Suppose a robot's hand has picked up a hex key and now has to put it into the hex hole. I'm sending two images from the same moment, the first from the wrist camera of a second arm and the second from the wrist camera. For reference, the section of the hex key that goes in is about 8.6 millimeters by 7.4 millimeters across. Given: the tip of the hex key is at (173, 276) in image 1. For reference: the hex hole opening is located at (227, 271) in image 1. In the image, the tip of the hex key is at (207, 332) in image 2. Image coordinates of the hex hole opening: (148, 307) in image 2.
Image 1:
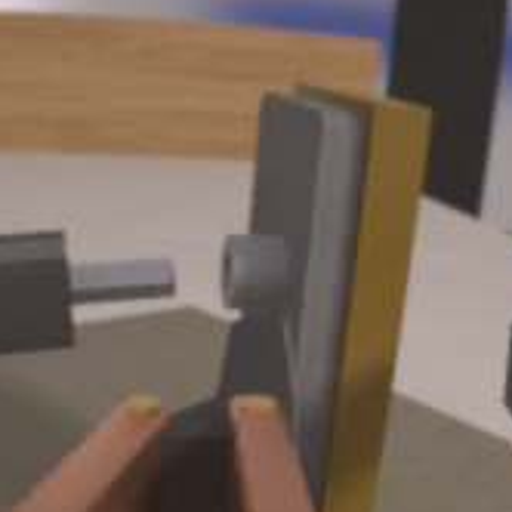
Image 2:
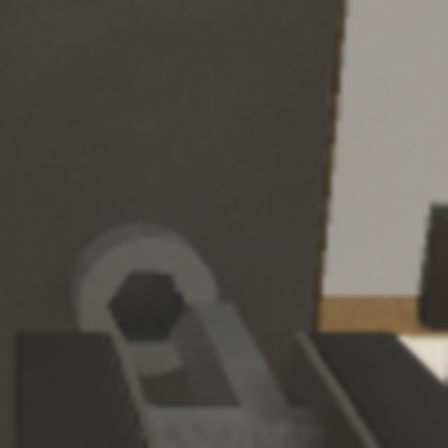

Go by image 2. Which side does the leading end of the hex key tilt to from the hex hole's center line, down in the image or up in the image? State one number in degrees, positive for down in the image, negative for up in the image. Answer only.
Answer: -6
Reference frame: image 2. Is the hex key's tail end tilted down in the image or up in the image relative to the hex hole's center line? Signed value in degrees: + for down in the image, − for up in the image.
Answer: +6
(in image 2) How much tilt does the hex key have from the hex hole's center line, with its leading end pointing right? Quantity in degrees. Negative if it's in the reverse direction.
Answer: -1
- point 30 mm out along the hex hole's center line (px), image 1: (85, 266)
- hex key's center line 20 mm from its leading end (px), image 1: (75, 284)
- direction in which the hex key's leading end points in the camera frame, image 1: [0.98, -0.09, 0.18]
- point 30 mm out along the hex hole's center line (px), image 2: (181, 366)
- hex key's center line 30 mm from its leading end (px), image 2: (258, 435)
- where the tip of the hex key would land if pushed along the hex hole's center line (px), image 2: (192, 310)
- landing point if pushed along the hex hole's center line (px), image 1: (231, 279)
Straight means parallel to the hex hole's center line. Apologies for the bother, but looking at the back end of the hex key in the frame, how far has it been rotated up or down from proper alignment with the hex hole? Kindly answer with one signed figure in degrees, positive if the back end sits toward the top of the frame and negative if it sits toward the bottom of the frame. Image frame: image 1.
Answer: -6°
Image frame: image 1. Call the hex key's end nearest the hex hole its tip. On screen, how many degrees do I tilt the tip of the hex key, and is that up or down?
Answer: 6°, down
